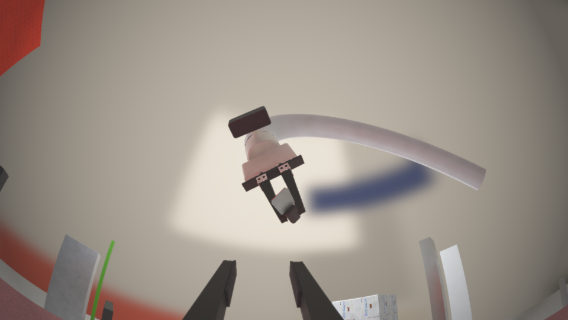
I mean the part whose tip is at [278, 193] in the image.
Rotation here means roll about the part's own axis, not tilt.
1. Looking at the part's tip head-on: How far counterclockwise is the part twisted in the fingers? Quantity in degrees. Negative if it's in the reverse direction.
19
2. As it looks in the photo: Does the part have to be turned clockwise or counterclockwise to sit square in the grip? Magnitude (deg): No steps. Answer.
19° clockwise
